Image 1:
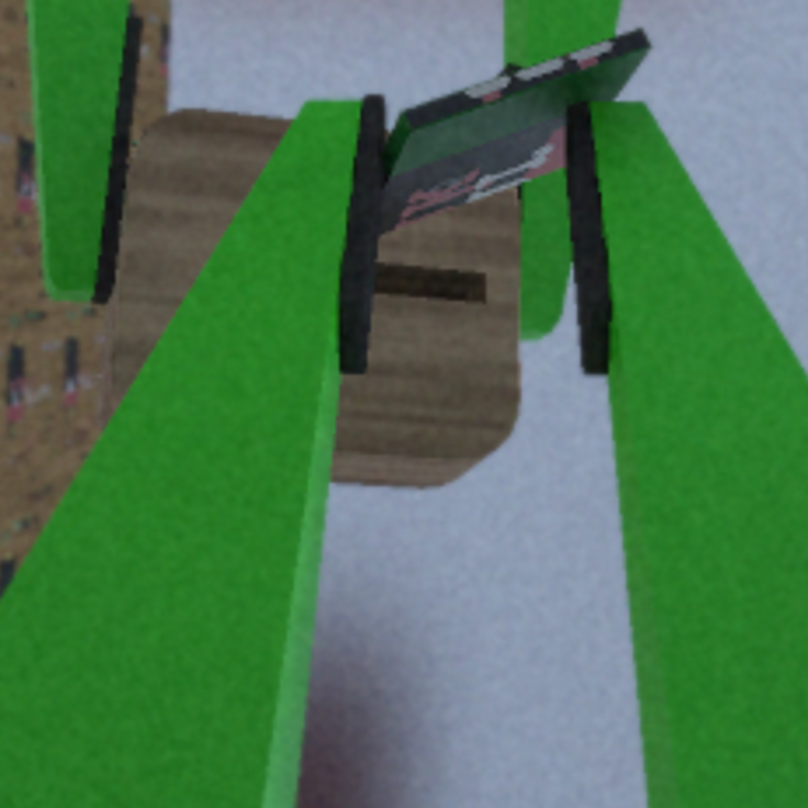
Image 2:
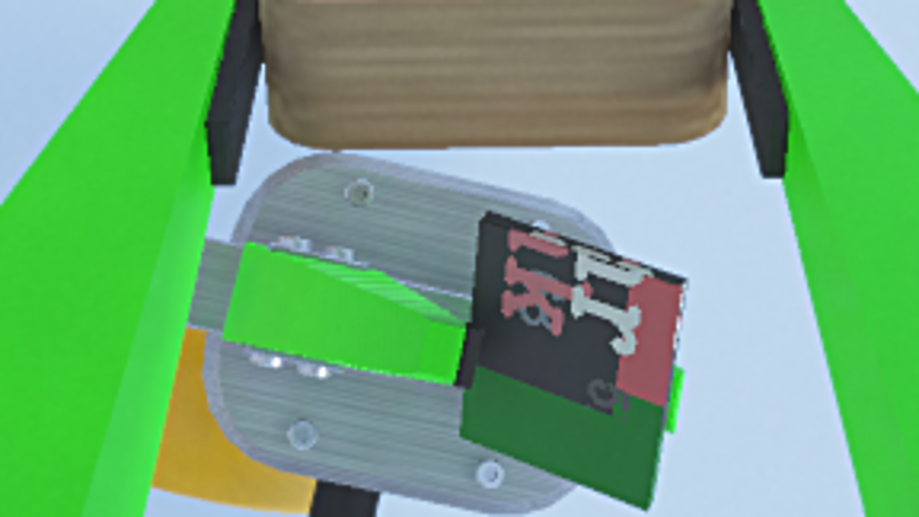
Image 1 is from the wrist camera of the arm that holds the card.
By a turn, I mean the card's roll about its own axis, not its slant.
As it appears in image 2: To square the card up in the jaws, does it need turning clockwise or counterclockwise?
counterclockwise
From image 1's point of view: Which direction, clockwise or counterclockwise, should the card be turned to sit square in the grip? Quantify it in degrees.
24.4° clockwise
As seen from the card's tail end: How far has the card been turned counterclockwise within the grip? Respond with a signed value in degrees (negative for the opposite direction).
24.4
